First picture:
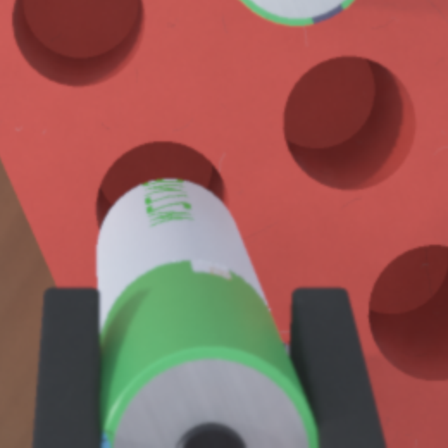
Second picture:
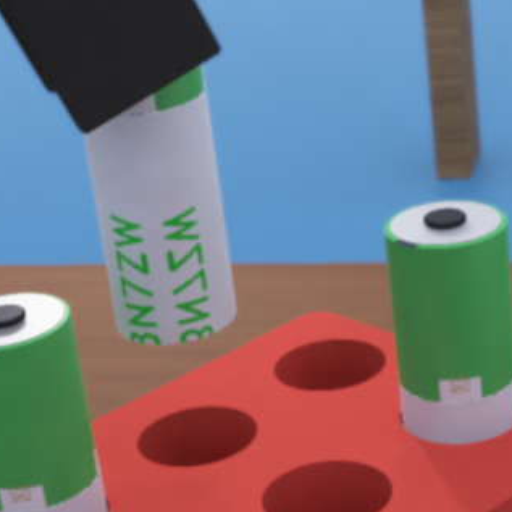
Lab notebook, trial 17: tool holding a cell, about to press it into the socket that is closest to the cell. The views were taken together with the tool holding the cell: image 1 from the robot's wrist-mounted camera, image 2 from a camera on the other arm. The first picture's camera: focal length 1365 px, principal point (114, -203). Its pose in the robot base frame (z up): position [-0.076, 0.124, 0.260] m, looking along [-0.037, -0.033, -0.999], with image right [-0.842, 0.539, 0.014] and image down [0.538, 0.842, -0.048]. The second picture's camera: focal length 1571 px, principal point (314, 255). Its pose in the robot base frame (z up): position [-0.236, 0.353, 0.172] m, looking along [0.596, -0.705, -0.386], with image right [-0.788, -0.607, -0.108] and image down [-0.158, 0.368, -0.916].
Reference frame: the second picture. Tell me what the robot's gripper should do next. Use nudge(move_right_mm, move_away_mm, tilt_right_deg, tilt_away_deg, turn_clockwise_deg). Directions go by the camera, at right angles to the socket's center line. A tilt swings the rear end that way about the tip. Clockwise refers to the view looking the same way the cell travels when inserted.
nudge(0.4, -0.1, 0, 0, 0)

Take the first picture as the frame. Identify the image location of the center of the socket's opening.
(162, 208)

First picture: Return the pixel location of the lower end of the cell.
(169, 251)

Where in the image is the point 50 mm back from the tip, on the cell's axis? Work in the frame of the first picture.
(195, 380)

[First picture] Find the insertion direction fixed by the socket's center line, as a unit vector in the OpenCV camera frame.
[-0.01, 0.05, 1.00]

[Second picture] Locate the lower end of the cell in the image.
(177, 319)

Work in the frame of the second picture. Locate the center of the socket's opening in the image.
(197, 435)

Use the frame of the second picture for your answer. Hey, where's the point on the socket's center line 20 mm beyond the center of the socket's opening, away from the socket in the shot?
(181, 336)

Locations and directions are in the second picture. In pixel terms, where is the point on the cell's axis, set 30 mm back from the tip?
(151, 158)

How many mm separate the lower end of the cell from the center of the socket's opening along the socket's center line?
23.3 mm

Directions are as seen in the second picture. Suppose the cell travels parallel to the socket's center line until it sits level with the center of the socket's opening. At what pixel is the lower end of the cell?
(195, 435)

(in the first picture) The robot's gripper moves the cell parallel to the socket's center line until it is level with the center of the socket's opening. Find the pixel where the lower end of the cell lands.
(161, 210)

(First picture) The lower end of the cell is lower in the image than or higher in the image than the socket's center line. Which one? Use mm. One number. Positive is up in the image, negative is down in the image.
-0.3
